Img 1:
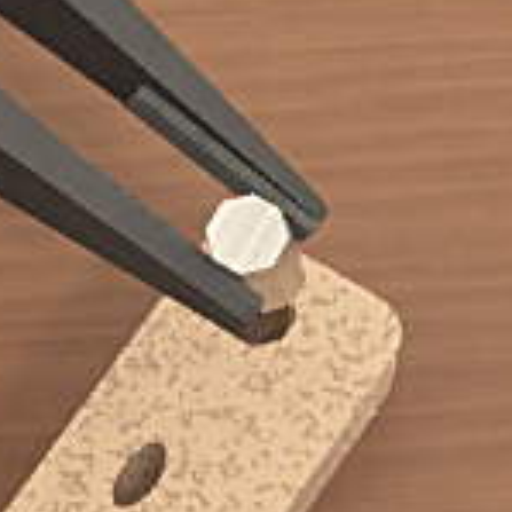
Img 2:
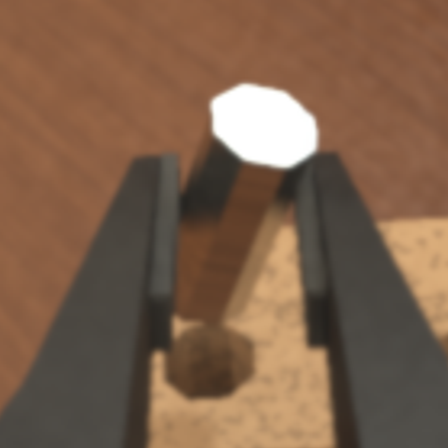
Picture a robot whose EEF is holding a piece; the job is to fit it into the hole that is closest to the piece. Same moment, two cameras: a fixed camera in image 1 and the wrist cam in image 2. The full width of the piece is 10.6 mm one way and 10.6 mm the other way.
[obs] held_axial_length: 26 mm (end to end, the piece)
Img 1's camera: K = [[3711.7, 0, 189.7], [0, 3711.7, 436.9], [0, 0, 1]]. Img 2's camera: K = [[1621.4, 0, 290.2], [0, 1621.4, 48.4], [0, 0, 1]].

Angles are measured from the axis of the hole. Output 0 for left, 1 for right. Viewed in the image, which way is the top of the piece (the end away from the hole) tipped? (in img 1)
0
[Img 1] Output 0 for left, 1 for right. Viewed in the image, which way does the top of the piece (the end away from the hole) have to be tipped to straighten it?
1
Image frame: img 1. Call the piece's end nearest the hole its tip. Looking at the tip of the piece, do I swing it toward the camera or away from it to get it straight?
Toward
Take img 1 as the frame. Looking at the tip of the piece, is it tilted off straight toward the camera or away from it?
Away
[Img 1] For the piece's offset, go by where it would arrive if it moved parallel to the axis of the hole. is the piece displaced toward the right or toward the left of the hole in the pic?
toward the right
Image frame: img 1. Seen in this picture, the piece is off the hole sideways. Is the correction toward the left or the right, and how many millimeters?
Toward the left, 1 mm
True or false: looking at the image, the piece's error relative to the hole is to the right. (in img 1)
True
